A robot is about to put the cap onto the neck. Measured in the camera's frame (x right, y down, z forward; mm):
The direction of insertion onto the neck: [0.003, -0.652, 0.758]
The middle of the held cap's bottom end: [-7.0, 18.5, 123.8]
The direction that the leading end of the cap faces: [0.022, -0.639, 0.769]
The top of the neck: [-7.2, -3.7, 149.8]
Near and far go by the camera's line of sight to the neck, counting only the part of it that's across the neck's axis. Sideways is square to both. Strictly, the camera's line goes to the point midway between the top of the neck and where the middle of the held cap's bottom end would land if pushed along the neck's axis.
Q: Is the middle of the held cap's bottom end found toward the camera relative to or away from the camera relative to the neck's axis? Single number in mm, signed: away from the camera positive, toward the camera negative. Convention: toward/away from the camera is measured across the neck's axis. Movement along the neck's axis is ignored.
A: -0.1
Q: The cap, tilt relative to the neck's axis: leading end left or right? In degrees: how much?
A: 1° right
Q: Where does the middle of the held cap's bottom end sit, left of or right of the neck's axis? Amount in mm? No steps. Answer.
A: 0.3 mm right
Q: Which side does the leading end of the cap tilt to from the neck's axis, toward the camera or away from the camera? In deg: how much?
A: 1° away
